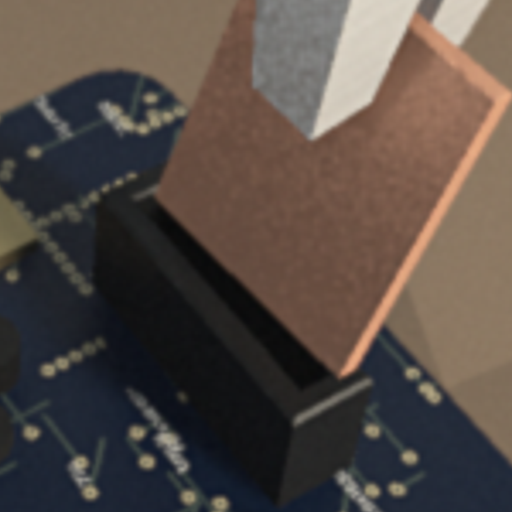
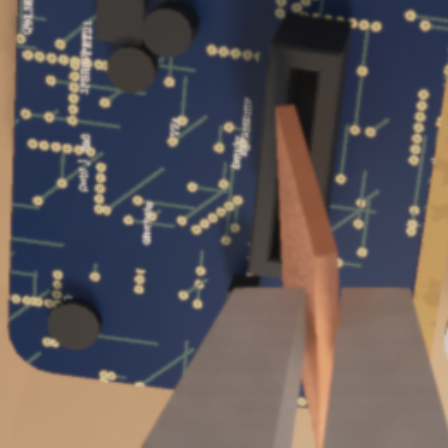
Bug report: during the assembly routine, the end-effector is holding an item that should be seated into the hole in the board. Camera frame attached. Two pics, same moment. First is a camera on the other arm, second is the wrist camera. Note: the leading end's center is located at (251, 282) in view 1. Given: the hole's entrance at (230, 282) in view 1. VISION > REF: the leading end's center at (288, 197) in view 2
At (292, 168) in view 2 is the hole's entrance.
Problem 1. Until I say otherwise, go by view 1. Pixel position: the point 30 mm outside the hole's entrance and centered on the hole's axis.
(265, 42)

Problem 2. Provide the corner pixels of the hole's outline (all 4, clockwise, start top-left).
(136, 198), (165, 184), (331, 371), (300, 387)

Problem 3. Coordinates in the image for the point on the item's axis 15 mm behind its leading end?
(312, 159)

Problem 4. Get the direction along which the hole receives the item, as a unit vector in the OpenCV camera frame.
[-0.02, 0.59, 0.80]

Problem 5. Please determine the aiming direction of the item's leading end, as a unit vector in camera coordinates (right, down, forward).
[-0.27, 0.65, 0.71]

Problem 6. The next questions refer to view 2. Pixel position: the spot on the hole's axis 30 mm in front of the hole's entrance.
(247, 296)

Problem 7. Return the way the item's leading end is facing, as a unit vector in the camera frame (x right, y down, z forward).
[-0.23, -0.35, 0.91]

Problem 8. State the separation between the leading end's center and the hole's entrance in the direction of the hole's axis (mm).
2.7 mm

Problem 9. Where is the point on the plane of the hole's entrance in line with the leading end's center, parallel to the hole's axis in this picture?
(291, 187)

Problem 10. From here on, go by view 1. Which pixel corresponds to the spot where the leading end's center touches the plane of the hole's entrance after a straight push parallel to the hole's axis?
(248, 301)

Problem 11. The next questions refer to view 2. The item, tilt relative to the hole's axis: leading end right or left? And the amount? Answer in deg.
Left, 16°

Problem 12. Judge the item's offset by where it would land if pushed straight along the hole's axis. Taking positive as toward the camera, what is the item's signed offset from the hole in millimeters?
-2.5 mm

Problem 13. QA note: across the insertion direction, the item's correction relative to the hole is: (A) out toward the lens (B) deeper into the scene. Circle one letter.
A

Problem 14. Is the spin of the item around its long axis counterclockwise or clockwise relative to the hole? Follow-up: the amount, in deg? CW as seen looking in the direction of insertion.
Counterclockwise, 8°

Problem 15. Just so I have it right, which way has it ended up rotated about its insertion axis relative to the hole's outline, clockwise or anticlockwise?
Anticlockwise
